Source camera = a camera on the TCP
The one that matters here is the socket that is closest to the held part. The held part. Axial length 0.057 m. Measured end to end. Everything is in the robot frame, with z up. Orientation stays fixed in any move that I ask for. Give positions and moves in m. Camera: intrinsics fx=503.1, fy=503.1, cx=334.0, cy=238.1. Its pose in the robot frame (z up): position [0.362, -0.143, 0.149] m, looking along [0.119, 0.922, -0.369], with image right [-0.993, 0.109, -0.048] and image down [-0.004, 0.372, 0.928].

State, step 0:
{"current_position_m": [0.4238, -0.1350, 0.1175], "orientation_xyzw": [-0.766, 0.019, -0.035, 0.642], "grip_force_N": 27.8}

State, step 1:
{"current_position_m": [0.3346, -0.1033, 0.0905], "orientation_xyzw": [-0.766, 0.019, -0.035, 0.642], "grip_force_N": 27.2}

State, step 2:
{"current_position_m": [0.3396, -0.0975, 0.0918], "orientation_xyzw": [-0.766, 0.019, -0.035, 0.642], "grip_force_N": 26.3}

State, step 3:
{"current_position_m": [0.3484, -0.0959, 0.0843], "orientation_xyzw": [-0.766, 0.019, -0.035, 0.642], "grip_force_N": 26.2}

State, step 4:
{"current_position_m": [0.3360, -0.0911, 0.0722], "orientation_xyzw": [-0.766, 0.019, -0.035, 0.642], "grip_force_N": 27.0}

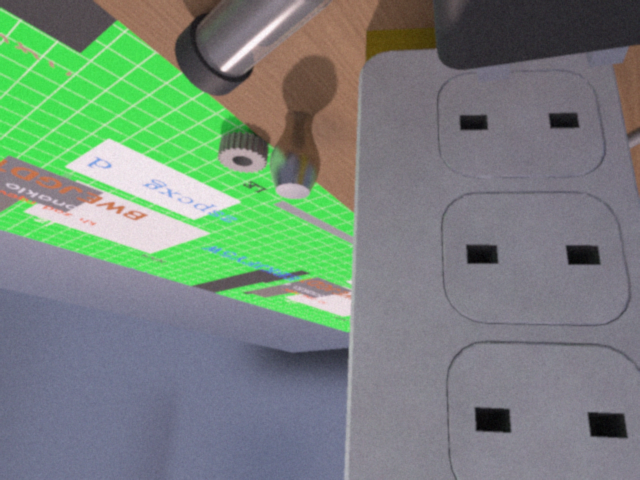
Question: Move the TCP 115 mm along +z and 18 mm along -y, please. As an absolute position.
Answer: [0.3360, -0.1091, 0.1872]
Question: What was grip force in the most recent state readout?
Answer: 27.0 N
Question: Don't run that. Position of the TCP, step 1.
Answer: [0.3346, -0.1033, 0.0905]
